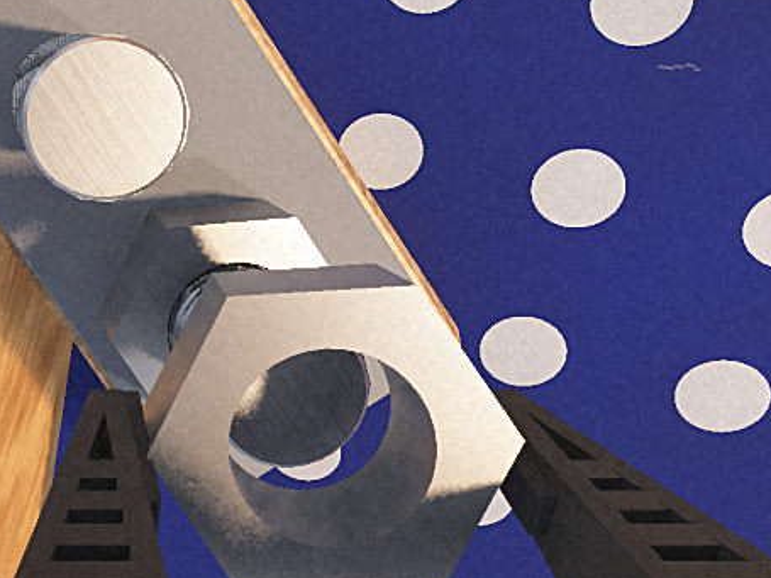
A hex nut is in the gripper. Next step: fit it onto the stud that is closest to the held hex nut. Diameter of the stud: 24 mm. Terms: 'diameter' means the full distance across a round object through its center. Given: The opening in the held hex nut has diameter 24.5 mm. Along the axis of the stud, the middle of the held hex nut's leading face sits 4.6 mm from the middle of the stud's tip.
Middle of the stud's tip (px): [290, 393]
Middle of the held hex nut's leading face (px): [300, 404]
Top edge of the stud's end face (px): [293, 320]
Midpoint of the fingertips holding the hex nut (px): [299, 406]
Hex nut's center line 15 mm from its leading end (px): [322, 435]
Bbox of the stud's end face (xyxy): [215, 320, 365, 465]
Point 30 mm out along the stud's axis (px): [365, 480]
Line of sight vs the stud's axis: 25 degrees
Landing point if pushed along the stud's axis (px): [290, 393]

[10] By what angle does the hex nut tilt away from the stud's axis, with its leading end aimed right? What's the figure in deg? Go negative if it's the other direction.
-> 6

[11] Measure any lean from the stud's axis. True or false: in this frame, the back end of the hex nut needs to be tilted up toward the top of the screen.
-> False
